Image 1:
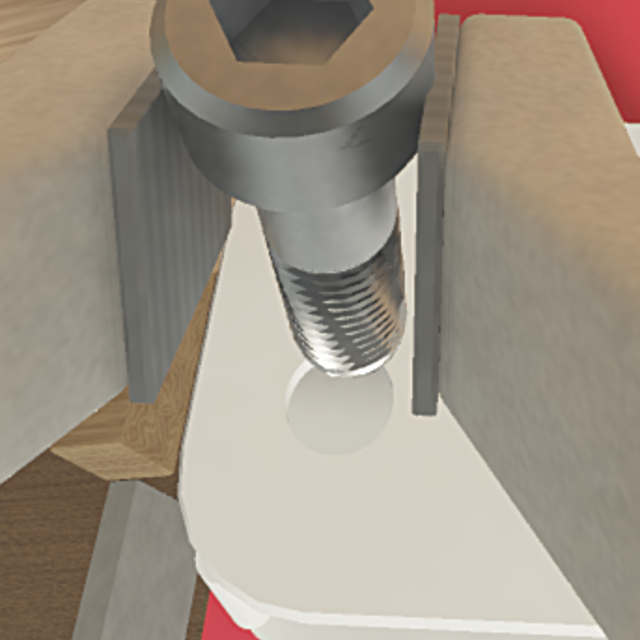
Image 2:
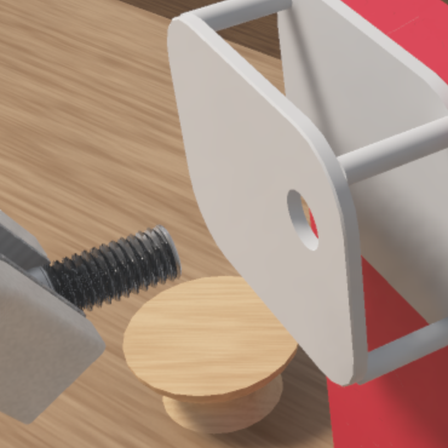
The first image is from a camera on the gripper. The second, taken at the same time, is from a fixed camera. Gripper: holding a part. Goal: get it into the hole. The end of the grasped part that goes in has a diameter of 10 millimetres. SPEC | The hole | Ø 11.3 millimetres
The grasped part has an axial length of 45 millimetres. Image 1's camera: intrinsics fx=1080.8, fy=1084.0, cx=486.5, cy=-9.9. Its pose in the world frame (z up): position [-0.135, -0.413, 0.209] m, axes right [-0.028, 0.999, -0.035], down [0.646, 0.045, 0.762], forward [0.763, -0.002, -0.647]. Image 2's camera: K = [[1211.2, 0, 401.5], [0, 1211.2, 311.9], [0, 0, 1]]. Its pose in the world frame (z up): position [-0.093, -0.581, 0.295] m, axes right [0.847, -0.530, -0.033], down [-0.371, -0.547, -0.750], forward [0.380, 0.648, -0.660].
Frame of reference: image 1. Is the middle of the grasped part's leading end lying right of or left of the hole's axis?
right
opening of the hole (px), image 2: (302, 220)
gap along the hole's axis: 23.4 mm
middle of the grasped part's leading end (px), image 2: (169, 251)
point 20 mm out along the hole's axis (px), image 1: (322, 319)
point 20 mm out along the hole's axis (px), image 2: (197, 260)
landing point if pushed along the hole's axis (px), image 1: (366, 416)
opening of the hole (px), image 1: (339, 399)
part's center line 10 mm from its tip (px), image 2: (113, 271)

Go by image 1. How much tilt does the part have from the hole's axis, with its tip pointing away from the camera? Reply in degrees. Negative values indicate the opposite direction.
1.5

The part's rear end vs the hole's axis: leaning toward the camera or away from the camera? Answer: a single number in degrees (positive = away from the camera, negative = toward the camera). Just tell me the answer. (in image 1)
-1.5
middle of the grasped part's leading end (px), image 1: (350, 322)
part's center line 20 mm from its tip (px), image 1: (330, 214)

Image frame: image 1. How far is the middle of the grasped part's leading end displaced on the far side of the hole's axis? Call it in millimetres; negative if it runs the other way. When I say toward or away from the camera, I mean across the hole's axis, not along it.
-2.5

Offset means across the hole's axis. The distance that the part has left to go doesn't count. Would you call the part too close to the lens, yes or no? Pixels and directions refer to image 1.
Yes
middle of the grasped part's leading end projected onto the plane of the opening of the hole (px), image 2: (293, 204)

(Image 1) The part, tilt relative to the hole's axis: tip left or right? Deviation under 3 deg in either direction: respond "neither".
neither

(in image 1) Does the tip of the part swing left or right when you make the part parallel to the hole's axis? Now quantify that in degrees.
0.5 deg left
